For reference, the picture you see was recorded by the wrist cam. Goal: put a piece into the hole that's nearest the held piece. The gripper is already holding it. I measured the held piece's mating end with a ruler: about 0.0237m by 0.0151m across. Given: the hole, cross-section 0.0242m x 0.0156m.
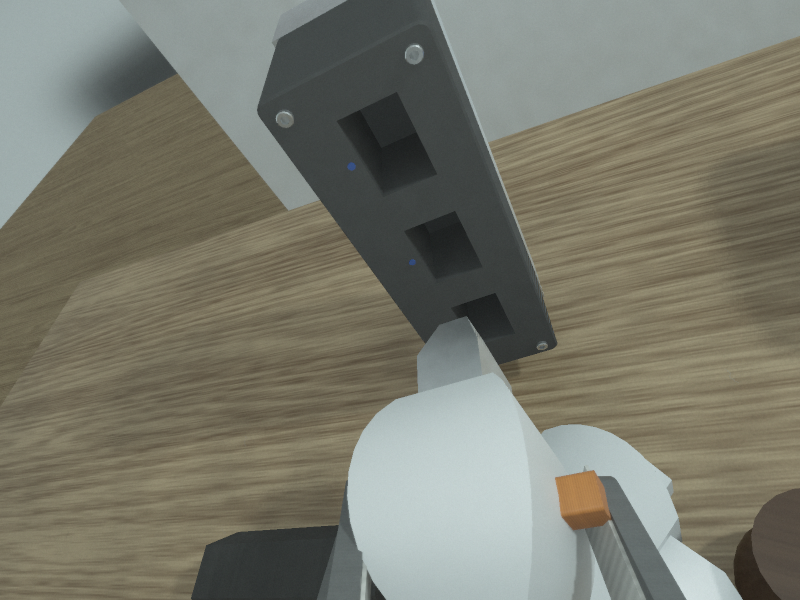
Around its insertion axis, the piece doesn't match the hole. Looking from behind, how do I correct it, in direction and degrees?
Clockwise by 3°
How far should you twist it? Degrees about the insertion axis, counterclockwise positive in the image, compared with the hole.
-3
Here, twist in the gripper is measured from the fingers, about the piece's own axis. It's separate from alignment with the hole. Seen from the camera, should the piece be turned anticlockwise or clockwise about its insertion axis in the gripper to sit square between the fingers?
Clockwise
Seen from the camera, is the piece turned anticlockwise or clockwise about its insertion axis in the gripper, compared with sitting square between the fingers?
Anticlockwise
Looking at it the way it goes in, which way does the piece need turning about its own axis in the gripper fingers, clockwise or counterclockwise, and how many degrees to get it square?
27° clockwise
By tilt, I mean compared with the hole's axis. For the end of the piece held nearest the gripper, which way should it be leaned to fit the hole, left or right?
right
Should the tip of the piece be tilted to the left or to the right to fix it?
The tip should be tilted to the left.
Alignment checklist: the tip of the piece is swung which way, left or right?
right
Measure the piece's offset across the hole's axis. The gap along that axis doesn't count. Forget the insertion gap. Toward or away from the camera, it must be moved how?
Toward the camera
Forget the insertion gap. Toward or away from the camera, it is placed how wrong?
Too far away from the camera
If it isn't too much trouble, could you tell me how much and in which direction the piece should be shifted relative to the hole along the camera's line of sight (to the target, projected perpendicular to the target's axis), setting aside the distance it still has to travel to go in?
3 mm toward the camera
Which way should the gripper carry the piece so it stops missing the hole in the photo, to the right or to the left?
It should carry it to the left.
